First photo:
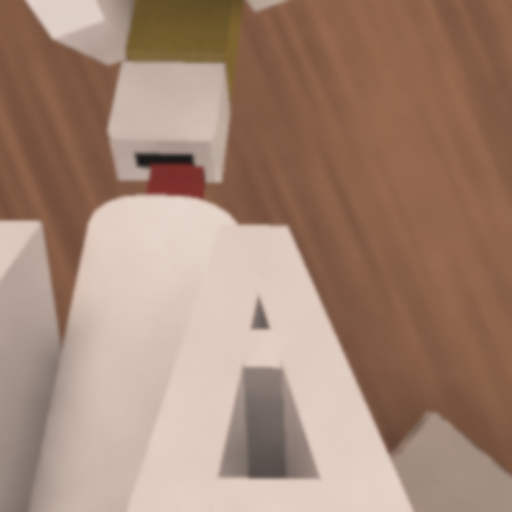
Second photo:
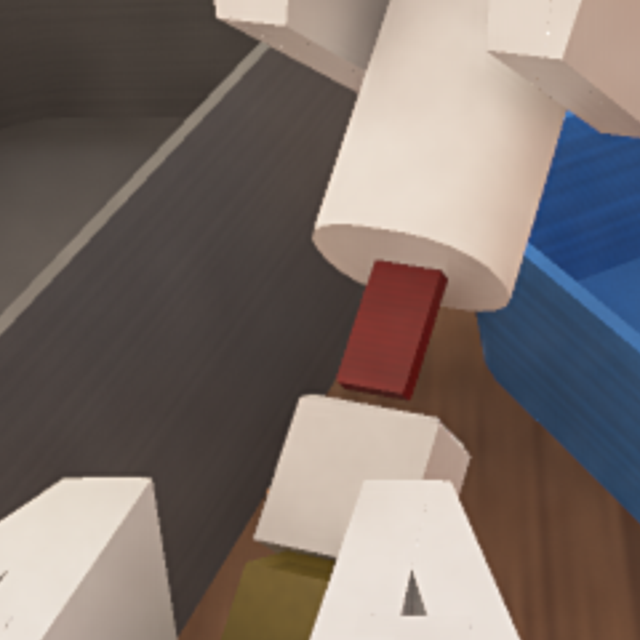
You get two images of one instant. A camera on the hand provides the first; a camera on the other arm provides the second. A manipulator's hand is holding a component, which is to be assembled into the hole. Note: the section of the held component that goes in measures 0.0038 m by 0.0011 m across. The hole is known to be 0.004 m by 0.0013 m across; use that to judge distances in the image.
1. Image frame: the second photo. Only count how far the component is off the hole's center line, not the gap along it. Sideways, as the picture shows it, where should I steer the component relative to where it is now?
Further right
